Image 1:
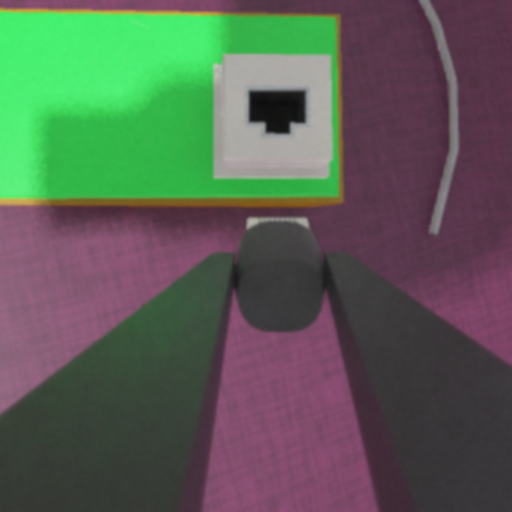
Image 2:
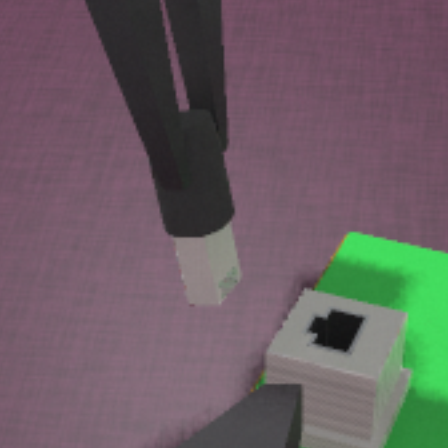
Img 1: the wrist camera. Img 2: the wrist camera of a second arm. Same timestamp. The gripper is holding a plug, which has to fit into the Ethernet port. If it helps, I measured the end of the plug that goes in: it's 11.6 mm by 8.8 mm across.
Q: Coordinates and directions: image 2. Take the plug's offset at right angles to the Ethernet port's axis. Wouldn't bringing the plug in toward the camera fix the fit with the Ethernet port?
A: Yes
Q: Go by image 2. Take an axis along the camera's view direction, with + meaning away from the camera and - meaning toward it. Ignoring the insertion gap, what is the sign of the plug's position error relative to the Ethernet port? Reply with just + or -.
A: +
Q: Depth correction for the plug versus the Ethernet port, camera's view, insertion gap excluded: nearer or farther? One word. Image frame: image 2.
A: nearer
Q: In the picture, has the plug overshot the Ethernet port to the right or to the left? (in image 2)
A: It has overshot to the left.
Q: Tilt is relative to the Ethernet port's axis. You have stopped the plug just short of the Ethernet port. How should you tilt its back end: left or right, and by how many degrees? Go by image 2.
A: Right, 12°
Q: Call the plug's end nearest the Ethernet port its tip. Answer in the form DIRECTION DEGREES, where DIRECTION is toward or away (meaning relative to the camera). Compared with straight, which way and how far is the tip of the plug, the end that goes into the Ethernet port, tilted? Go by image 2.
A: toward 9
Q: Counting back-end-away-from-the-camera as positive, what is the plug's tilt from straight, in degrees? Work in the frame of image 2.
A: 9 degrees
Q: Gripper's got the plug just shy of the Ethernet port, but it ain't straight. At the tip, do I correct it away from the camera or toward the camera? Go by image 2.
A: Away
